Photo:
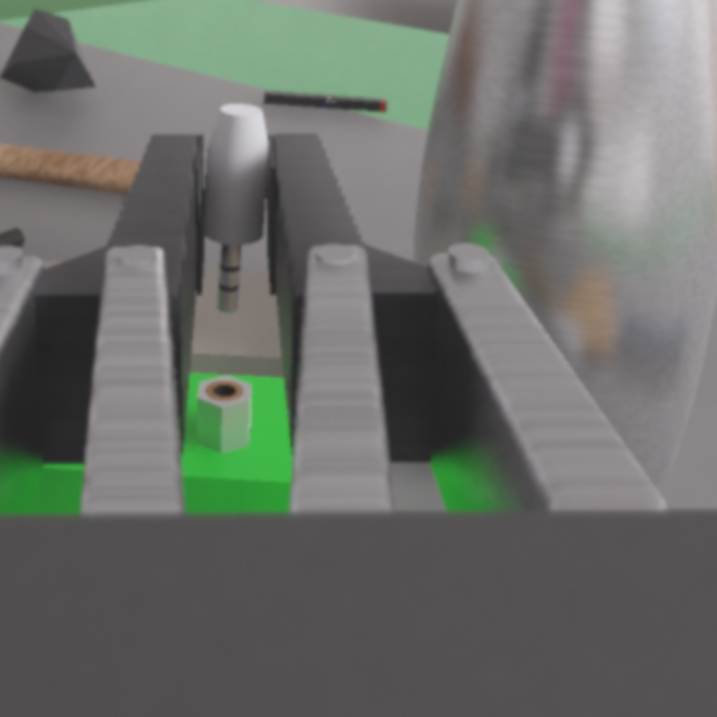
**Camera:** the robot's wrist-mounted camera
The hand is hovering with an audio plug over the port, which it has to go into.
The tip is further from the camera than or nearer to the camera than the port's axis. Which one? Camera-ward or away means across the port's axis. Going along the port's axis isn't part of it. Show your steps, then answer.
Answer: Tip at (226, 310), port at (224, 390)
Gap along the axis ≈ 16.7 mm
Pushed straight in, it lands at (224, 400)
Its miss has a component of 9.2 px nearer to the camera
Scale that way ≈ 3.09 px/mm
Offset = 9.2 / 3.09 = 3.0 mm
Final answer: Nearer

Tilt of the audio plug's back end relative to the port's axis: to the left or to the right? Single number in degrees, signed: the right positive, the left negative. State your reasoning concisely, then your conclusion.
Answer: Tip at (226, 310)
30 mm back along its center line: (239, 140)
If it were straight, that would be at (230, 140)
The difference has a component of 8.2 px to the right
At about 6.15 px/mm, that's 8.2 / 6.15 = 1.3 mm
Its back end leans asin(1.3 / 30) = 2° that way, so its tip points to the left
Final answer: +2

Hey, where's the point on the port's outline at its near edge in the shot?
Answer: (224, 397)

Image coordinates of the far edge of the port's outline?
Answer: (224, 384)

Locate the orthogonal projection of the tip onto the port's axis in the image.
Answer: (226, 302)
